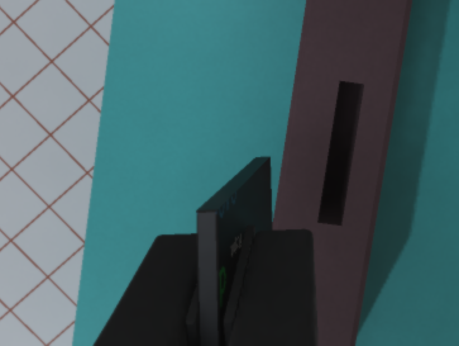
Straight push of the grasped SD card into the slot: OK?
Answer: No. Swing the grasped SD card's rear end 5° to the right and 11° further from the camera, pivoting on its leading end. Roll it 11° clockwise, as seen from its rear end. Shift the grasped SD card 10.0 mm to the right and 3.5 mm nearer to the camera. Then slide it straight in.
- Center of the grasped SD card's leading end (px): [265, 244]
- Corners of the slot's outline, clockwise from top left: [339, 80], [364, 84], [341, 225], [317, 222]
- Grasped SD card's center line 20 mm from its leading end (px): [235, 295]
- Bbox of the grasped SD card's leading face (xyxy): [255, 156, 275, 335]
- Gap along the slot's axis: 28.1 mm
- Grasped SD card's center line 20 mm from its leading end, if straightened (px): [247, 332]
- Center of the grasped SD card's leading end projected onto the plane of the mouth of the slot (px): [282, 167]
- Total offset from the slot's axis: 10.6 mm
